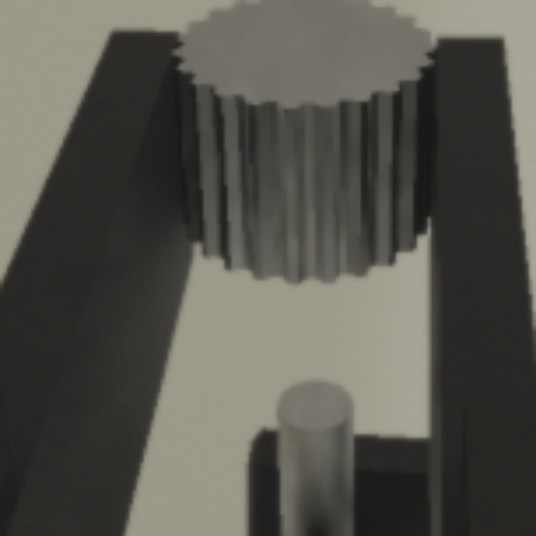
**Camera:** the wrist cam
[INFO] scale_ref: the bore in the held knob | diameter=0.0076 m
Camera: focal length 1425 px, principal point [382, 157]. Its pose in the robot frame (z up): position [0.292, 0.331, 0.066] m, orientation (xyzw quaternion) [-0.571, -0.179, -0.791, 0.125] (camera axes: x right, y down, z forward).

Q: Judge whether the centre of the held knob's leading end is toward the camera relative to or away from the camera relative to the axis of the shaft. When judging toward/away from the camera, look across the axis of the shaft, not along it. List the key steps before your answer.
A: Leading end at [307, 213], shaft at [315, 404]
Gap along the axis ≈ 24.1 mm
Pushed straight on, it lands at [312, 430]
Its miss has a component of 26.2 px toward the camera
Scale that way ≈ 7.07 px/mm
Offset = 26.2 / 7.07 = 3.7 mm
Answer: Toward
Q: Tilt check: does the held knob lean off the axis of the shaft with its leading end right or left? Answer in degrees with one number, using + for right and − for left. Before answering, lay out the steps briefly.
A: Leading end at [307, 213]
10 mm back along its center line: [305, 109]
If it were straight, that would be at [305, 109]
The difference has a component of 0.5 px right
At about 12.37 px/mm, that's 0.5 / 12.37 = 0.0 mm
Its back end leans asin(0.0 / 10) = 0° that way
Answer: 0
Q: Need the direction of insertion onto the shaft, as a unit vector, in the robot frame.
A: [0.79, -0.56, 0.26]
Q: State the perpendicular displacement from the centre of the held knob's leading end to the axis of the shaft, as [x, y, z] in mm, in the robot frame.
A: [1.9, 3.1, 0.8]
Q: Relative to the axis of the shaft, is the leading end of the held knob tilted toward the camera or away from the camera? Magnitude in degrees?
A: 0°
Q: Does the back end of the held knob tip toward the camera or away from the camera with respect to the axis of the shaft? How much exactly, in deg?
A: 0°
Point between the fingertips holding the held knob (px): [310, 141]
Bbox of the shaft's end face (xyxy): [277, 380, 353, 430]
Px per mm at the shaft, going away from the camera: 6.9
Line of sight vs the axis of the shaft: 50°
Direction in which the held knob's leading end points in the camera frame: [-0.01, 0.86, 0.50]
